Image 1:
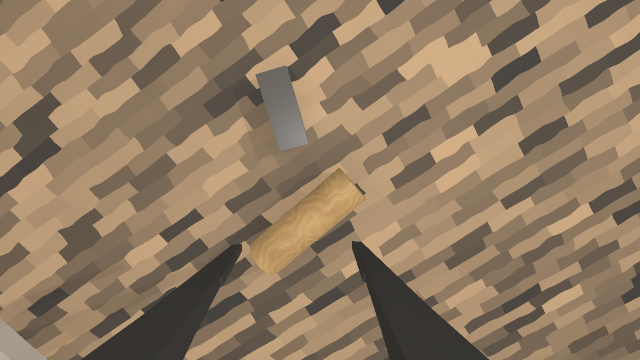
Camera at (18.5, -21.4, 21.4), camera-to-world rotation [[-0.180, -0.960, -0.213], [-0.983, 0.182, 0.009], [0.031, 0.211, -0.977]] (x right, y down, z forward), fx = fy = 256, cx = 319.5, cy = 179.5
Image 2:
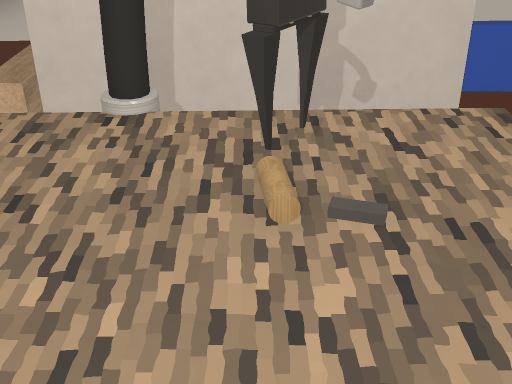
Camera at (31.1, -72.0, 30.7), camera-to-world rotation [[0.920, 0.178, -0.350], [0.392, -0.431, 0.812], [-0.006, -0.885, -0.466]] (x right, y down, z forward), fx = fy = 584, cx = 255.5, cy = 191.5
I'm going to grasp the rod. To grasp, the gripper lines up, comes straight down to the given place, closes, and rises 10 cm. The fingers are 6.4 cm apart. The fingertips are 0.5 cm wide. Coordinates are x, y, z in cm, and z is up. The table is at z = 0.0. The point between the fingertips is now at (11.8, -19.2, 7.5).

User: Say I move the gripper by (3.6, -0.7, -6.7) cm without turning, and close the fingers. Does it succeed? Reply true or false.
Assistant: false

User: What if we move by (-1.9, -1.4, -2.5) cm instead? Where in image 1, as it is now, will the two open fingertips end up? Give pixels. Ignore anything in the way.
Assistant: (278, 251) and (370, 249)

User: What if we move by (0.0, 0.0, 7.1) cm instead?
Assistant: (181, 353) and (385, 346)

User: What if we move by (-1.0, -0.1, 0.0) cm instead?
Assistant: (248, 262) and (356, 259)

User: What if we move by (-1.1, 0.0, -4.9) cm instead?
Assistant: (262, 230) and (344, 228)

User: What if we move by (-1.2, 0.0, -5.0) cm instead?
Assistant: (263, 231) and (344, 229)

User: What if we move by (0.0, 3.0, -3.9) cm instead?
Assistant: (215, 229) and (303, 227)

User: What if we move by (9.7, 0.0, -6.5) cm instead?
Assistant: (233, 90) and (319, 89)
